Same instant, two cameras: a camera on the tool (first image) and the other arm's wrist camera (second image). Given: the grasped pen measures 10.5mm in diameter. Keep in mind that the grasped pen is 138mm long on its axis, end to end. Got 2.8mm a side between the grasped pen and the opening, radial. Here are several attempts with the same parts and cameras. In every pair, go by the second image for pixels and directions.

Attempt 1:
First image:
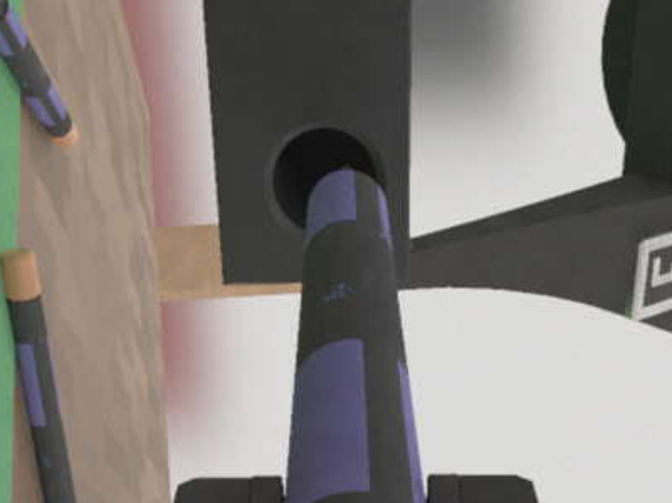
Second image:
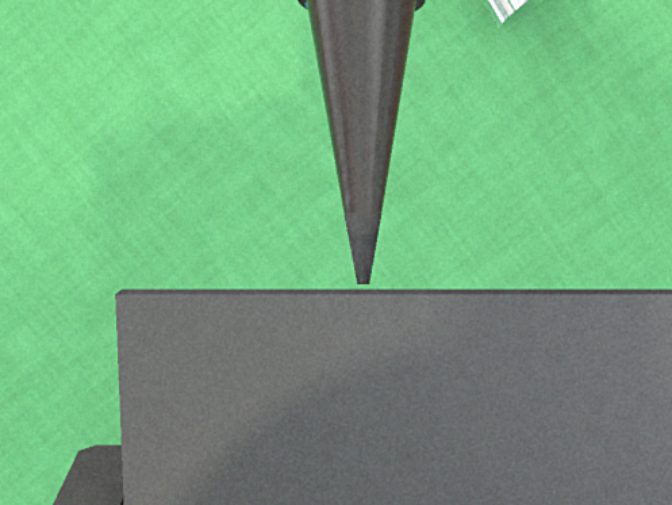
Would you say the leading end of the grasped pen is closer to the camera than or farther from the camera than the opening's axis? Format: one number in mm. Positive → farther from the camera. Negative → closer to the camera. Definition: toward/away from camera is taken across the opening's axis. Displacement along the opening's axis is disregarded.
-3.4
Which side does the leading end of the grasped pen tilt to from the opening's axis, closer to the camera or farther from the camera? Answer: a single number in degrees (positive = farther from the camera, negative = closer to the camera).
0
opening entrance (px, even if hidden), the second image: (337, 299)

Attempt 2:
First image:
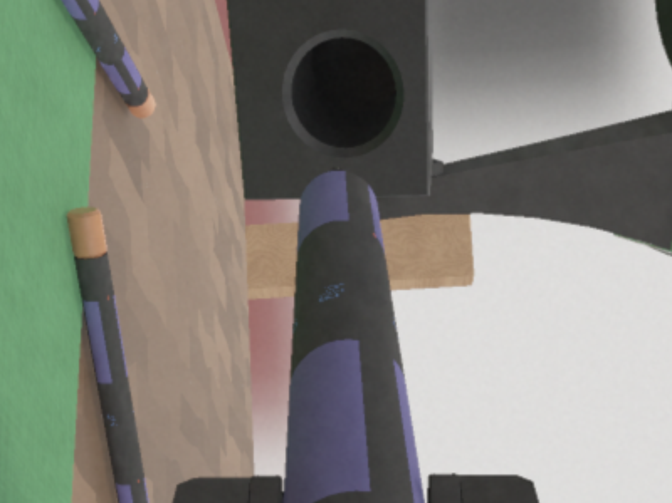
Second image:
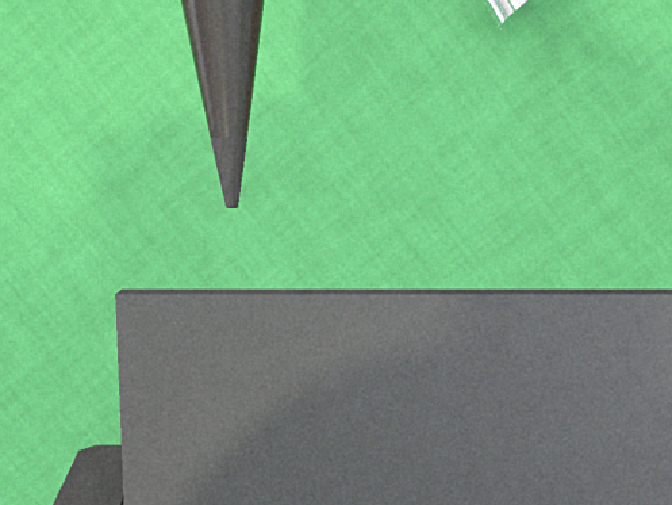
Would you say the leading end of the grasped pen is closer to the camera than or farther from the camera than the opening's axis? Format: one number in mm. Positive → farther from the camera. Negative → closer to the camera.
+2.0
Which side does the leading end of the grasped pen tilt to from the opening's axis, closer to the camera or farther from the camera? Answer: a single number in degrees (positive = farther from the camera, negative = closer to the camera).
+6
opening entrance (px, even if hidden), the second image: (337, 299)
